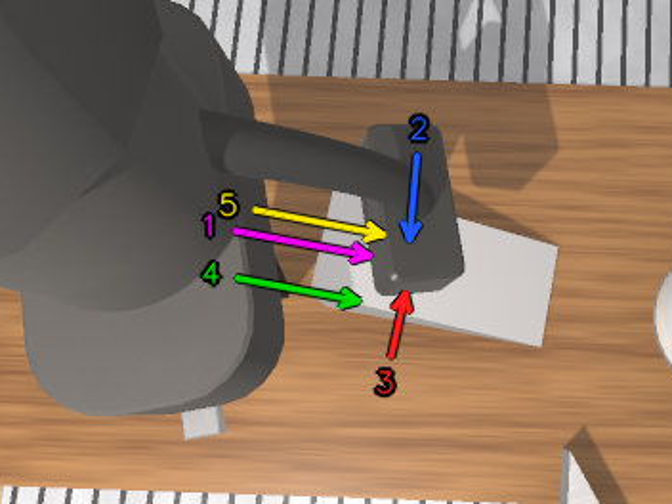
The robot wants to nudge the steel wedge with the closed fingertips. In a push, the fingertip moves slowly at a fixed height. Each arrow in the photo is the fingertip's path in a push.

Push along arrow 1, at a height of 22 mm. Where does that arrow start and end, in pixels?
From (235, 230) to (368, 255)

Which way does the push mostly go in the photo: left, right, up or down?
right

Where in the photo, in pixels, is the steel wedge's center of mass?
(410, 265)

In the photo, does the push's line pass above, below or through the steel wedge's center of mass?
Through it

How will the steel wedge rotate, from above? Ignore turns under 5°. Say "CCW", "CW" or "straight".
straight
